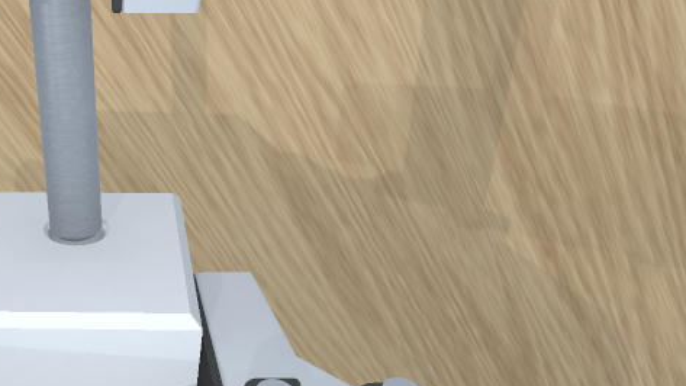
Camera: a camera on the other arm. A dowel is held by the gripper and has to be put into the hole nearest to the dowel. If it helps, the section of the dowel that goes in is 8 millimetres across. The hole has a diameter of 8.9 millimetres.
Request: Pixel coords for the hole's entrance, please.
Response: (76, 228)

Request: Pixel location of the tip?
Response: (76, 232)

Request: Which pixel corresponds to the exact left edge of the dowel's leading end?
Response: (56, 233)

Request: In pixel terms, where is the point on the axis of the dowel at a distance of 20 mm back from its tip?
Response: (67, 105)

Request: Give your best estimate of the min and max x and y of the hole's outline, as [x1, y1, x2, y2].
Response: [48, 214, 105, 243]

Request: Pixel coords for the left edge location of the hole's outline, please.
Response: (48, 228)

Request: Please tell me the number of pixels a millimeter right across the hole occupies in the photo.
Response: 6.4

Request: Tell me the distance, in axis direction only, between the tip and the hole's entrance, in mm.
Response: 0.4

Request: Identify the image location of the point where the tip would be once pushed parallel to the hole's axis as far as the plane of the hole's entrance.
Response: (76, 234)

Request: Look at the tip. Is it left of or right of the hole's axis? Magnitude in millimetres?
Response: 0.0 mm

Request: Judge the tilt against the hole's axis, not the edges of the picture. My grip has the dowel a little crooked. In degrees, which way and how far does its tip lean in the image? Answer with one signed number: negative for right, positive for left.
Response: -3°

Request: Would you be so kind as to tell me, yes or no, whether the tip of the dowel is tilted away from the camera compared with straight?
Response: No

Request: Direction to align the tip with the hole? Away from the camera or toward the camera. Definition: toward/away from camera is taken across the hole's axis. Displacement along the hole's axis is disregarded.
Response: Away

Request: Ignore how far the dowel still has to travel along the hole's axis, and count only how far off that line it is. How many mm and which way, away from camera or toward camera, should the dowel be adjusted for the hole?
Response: 1.8 mm away from the camera.
